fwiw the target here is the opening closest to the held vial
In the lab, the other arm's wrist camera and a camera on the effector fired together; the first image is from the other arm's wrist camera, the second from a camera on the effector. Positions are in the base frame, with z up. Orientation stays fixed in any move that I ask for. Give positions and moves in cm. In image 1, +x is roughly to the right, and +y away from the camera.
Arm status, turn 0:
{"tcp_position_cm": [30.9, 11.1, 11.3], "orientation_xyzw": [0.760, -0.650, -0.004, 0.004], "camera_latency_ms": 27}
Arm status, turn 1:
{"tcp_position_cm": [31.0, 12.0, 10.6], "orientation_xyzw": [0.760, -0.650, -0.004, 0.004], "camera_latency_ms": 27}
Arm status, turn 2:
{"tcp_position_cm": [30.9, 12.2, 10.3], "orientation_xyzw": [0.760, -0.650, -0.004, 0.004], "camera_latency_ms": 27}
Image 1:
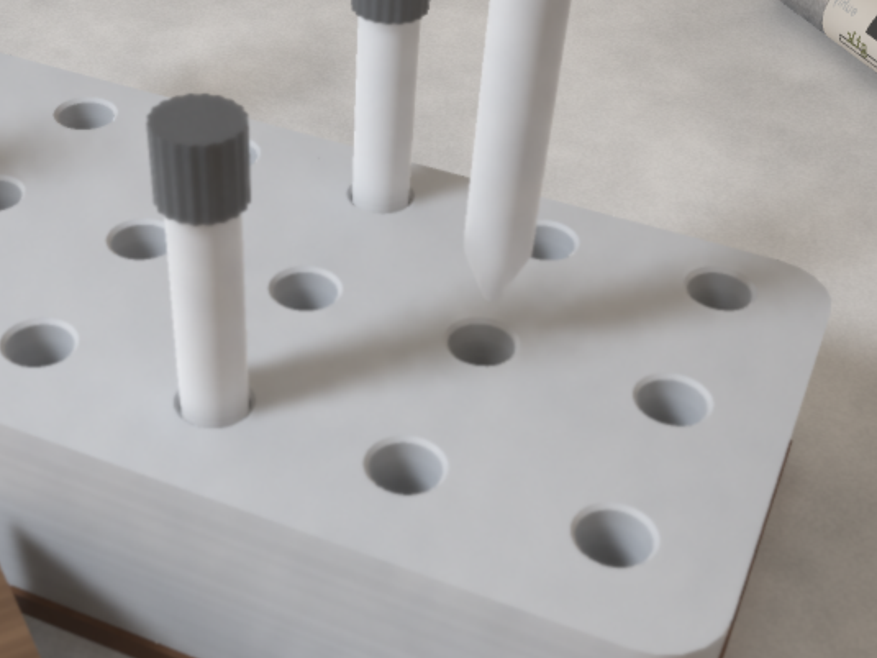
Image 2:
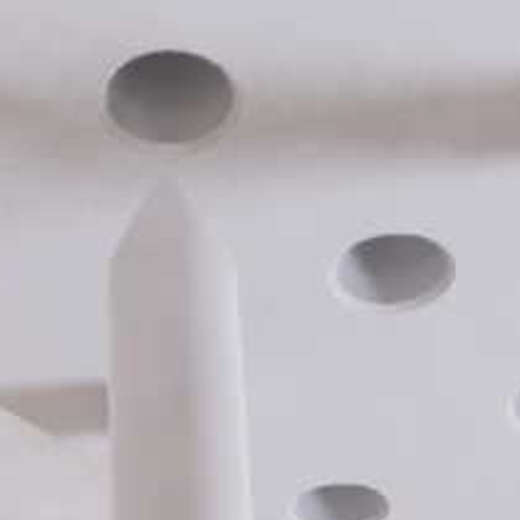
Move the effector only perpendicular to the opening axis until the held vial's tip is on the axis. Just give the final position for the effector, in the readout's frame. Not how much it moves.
[30.8, 12.3, 10.3]

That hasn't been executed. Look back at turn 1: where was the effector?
[31.0, 12.0, 10.6]

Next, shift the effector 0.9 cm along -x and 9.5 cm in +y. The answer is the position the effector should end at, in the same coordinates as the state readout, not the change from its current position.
[30.0, 21.7, 10.3]
